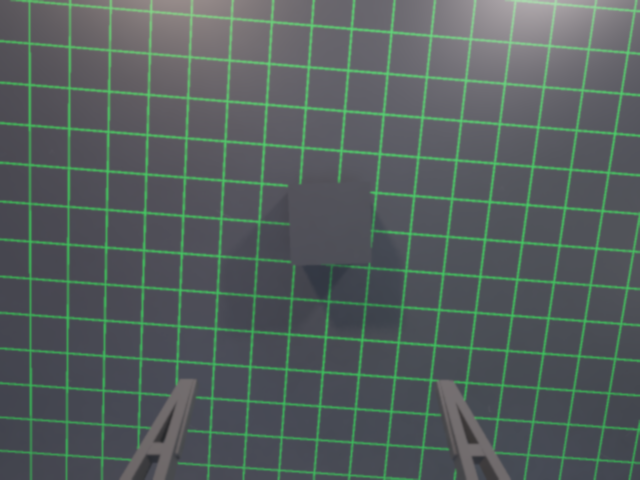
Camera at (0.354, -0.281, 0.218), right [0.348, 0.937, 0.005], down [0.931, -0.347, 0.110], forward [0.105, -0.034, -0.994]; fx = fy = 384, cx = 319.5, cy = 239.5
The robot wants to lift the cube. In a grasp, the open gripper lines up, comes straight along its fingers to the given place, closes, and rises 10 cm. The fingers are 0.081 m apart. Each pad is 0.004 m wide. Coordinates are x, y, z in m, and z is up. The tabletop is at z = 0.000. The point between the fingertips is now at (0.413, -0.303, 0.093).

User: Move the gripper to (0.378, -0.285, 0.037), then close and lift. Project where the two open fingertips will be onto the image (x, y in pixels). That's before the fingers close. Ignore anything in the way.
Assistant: (242, 248) and (413, 249)

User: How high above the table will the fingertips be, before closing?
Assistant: 0.037 m

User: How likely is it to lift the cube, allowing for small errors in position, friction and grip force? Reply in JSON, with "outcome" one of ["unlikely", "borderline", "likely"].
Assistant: {"outcome": "borderline"}
